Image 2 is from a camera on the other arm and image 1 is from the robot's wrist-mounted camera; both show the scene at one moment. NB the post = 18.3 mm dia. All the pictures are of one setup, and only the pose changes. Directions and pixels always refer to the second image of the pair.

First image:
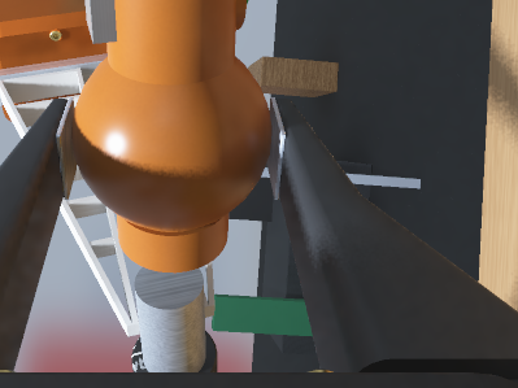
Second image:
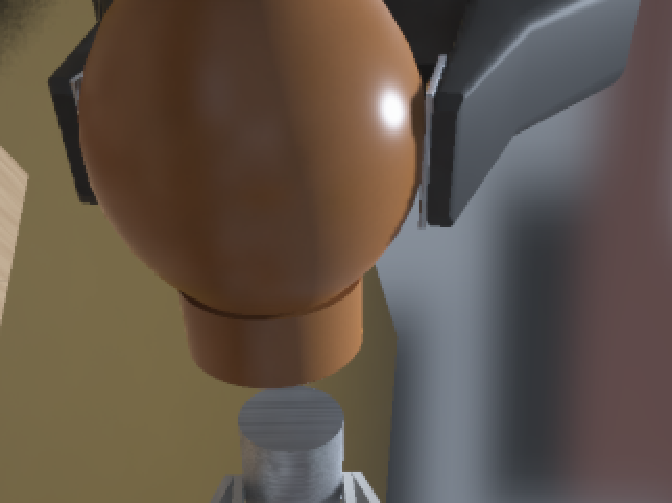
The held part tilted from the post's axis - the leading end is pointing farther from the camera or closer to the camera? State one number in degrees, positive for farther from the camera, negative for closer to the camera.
-1

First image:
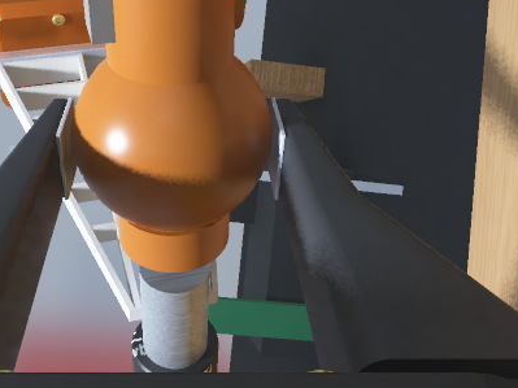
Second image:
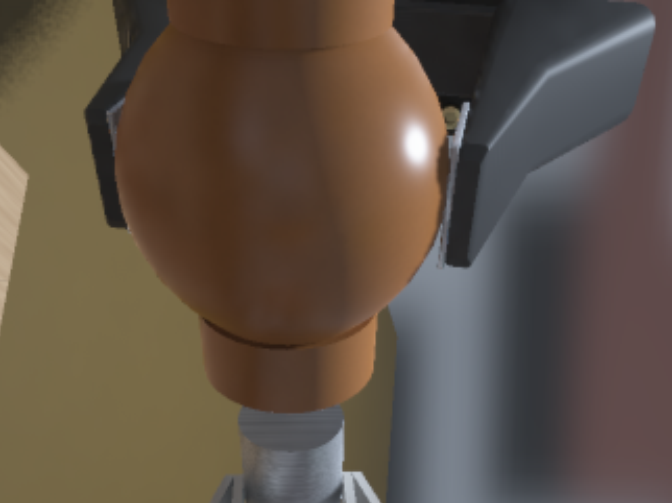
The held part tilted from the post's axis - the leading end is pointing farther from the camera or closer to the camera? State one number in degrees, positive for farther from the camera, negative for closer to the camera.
0

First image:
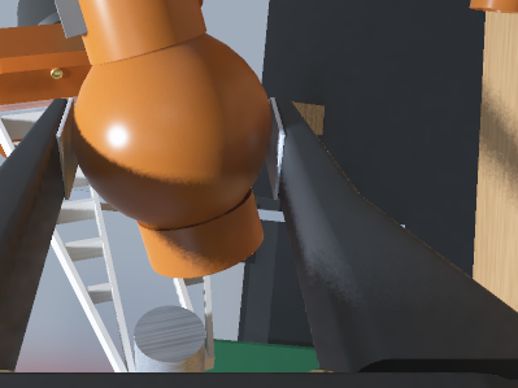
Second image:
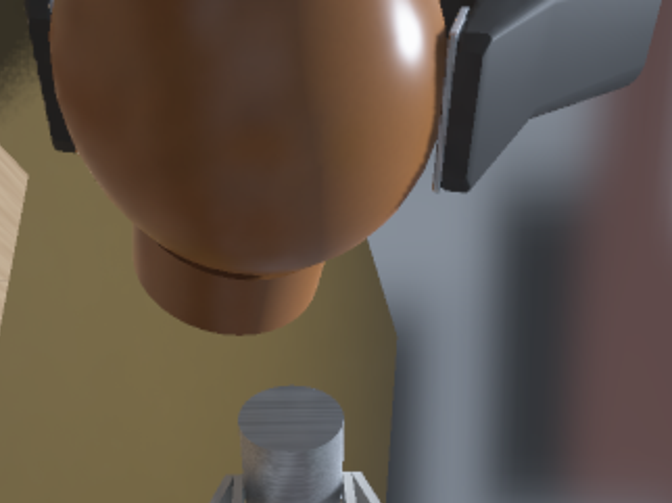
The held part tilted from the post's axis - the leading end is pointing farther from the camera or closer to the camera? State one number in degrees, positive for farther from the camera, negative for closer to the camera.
19

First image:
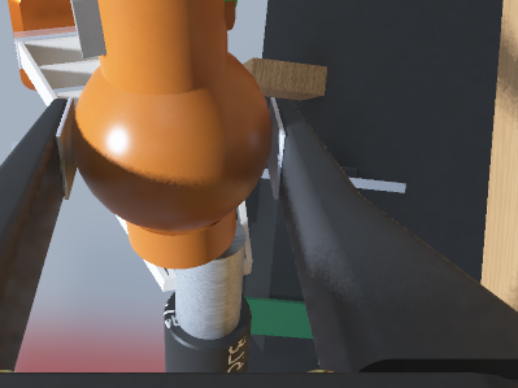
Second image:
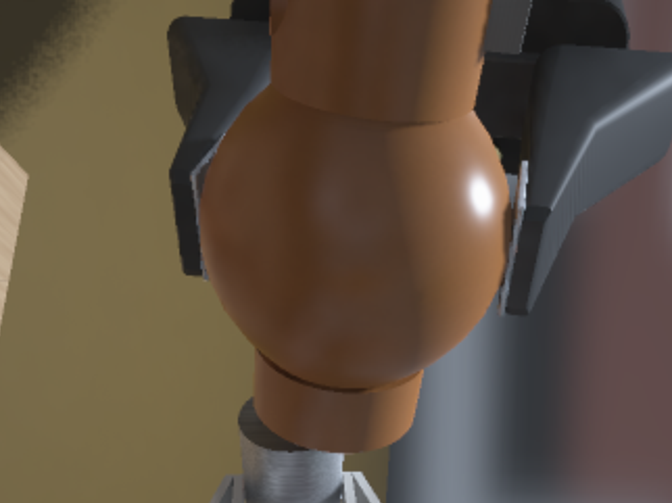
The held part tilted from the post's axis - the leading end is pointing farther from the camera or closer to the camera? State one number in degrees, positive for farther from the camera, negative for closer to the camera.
-3

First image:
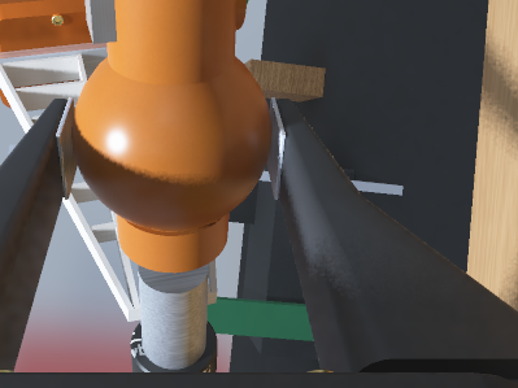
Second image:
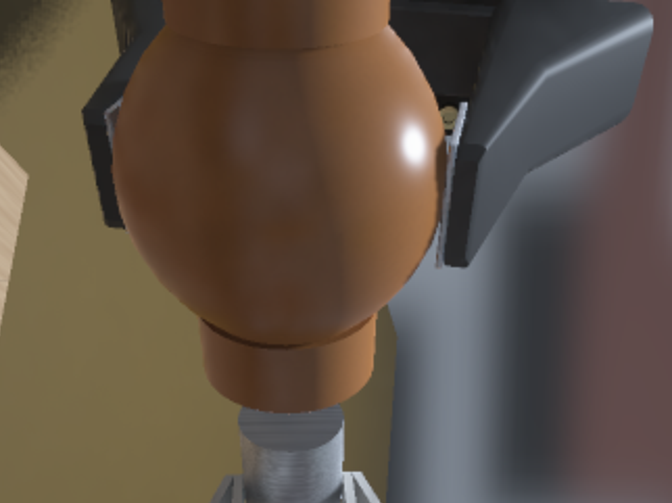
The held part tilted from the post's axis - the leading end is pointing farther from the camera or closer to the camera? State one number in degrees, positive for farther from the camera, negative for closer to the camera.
0

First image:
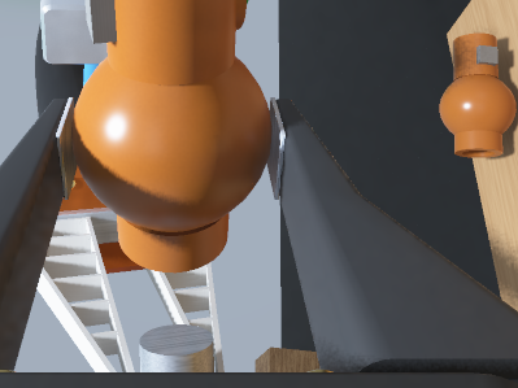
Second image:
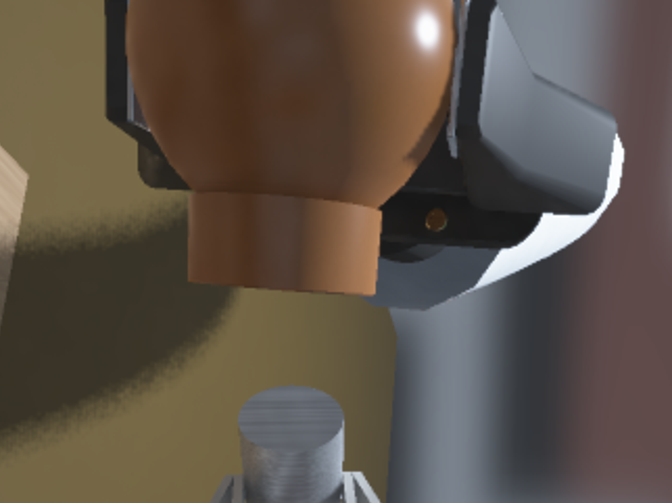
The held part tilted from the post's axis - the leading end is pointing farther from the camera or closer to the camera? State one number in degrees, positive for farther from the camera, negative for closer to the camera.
-28
